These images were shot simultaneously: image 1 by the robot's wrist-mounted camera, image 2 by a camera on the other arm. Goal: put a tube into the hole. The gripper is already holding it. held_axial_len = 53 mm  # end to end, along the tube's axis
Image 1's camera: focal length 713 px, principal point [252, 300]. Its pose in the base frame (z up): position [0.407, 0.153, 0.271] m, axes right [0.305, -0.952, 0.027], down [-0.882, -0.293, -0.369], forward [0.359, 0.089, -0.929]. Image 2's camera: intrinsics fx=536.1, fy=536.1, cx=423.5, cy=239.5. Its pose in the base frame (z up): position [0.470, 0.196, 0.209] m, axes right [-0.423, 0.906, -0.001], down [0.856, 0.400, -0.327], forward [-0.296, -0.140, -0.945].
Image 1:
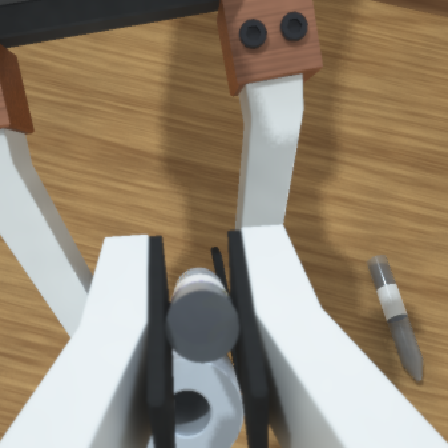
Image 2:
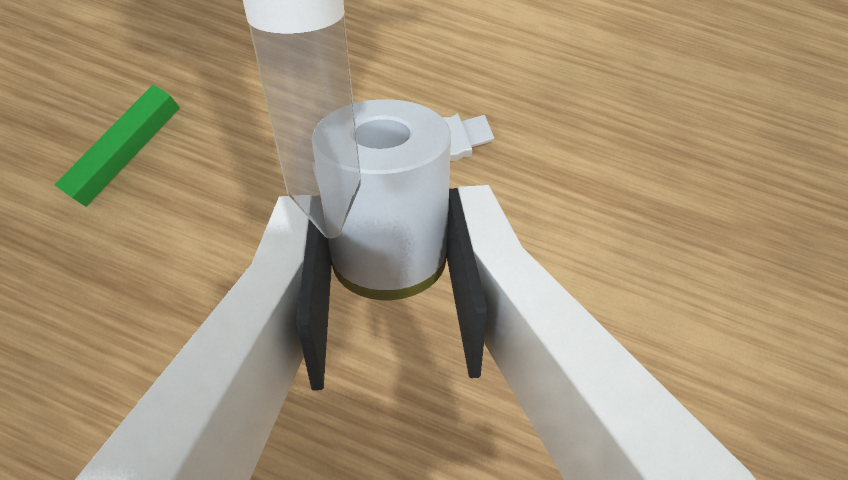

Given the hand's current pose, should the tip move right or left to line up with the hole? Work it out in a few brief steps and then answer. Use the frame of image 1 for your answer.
Tip at [198, 287], hole at [187, 413]
Gap along the axis ≈ 0.2 mm
Pushed straight in, it lands at [198, 287]
Its miss has a component of 12.1 px right
Scale that way ≈ 5.22 px/mm
Offset = 12.1 / 5.22 = 2.3 mm
So: Left

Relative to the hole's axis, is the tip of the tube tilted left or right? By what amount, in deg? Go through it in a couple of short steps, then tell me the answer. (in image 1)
Tip at [198, 287]
50 mm back along its center line: [202, 322]
If it were straight, that would be at [201, 329]
The difference has a component of 0.6 px right
At about 8.32 px/mm, that's 0.6 / 8.32 = 0.1 mm
Its back end leans asin(0.1 / 50) = 0° that way
So: 0°

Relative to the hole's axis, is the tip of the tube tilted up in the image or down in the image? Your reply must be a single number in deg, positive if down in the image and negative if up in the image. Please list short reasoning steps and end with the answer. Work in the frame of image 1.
Tip at [198, 287]
50 mm back along its center line: [202, 322]
If it were straight, that would be at [201, 329]
The difference has a component of 6.2 px up in the image
At about 8.23 px/mm, that's 6.2 / 8.23 = 0.8 mm
Its back end leans asin(0.8 / 50) = 1° that way, so its tip points down in the image
So: 1

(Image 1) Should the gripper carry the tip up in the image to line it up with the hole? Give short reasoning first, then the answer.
Tip at [198, 287], hole at [187, 413]
Gap along the axis ≈ 0.2 mm
Pushed straight in, it lands at [198, 287]
Its miss has a component of 126.1 px up in the image
Scale that way ≈ 5.14 px/mm
Offset = 126.1 / 5.14 = 24.5 mm
So: No
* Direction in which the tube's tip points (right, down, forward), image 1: [-0.08, -0.10, 0.99]
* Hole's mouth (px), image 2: [381, 131]
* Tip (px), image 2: [332, 232]
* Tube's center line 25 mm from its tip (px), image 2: [299, 32]
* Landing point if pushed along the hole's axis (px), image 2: [332, 233]
